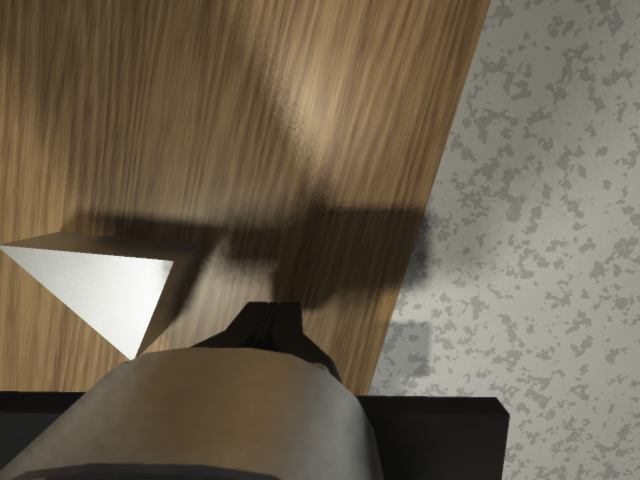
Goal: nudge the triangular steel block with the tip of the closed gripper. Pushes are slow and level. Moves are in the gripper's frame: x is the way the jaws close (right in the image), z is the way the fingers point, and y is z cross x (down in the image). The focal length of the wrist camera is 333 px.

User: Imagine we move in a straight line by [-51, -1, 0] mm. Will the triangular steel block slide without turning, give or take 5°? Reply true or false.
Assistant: false

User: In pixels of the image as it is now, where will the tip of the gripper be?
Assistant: [140, 317]

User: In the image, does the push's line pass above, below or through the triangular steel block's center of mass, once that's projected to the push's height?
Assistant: Below it

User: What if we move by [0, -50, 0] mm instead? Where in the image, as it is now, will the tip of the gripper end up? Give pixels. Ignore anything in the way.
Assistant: [271, 187]

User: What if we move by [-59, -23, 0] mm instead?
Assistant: [112, 262]

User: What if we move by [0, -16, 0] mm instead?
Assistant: [273, 281]

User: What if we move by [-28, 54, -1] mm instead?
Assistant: [207, 445]

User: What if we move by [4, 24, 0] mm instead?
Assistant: [285, 379]

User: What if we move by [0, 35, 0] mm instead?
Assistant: [275, 403]
